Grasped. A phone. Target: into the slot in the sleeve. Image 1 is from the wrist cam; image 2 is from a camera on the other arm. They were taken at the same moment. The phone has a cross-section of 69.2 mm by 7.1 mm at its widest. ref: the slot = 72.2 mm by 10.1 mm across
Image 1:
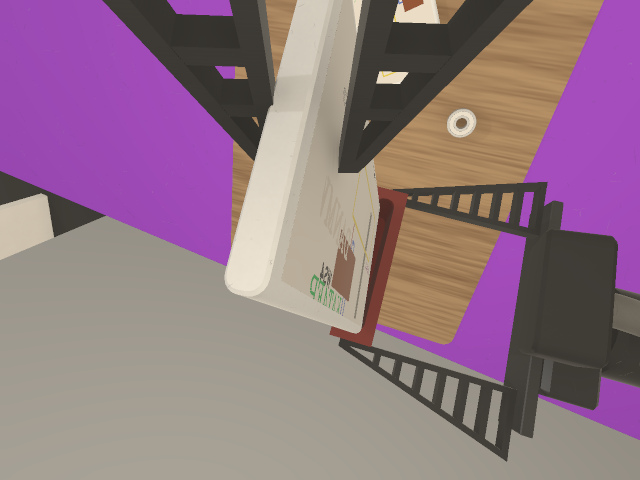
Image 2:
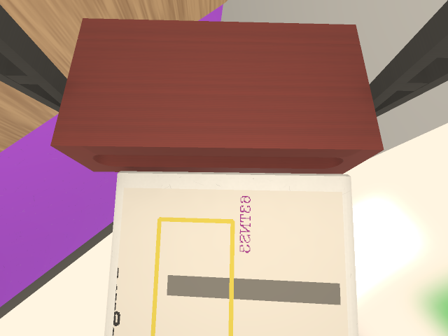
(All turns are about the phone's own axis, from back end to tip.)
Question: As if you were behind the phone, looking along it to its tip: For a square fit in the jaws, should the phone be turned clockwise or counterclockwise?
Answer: Counterclockwise
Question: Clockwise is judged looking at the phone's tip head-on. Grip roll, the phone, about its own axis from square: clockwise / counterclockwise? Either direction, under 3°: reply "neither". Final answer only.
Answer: Counterclockwise
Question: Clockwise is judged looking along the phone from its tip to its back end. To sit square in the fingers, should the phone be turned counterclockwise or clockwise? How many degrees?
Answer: Clockwise, 11°
